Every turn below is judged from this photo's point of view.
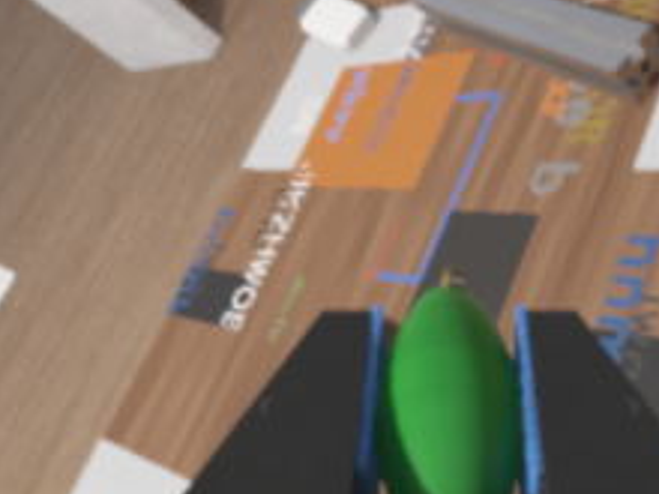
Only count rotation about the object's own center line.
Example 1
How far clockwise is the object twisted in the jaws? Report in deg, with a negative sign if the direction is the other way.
18

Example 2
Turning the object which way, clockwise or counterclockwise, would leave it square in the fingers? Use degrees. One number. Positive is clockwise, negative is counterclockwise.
-18
